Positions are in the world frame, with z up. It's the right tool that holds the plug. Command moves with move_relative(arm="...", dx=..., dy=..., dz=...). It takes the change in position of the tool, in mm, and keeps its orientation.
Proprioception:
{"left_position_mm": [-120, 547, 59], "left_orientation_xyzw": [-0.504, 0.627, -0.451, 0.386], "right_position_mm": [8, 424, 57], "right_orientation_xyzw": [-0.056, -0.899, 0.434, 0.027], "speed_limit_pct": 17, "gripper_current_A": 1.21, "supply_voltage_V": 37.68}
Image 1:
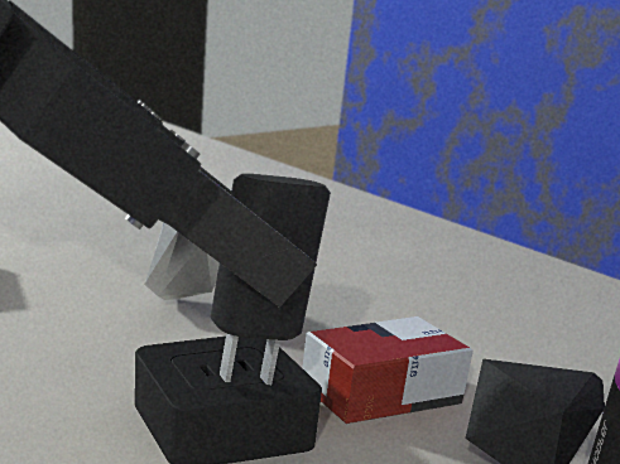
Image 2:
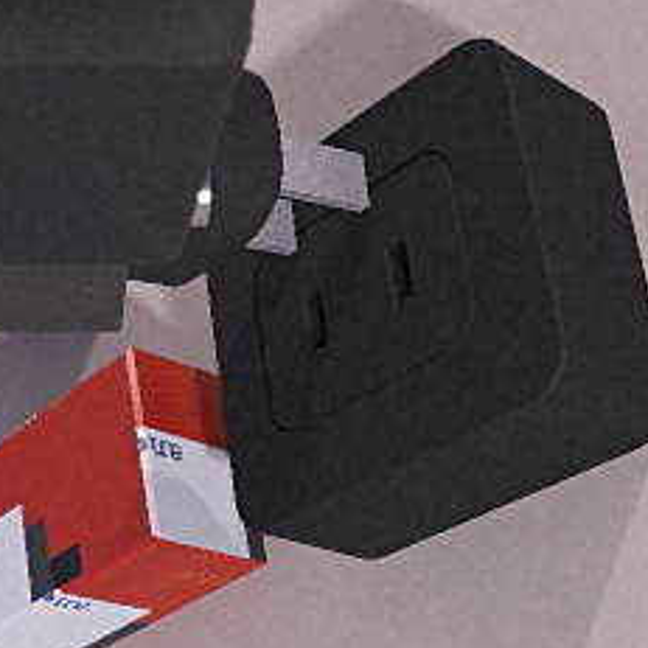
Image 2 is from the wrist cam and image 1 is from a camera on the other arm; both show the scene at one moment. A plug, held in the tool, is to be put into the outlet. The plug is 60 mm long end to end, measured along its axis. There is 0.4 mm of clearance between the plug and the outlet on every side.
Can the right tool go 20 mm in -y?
move_relative(arm="right", dx=0, dy=-20, dz=0)
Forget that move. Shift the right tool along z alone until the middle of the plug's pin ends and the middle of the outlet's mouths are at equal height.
move_relative(arm="right", dx=0, dy=0, dz=-1)
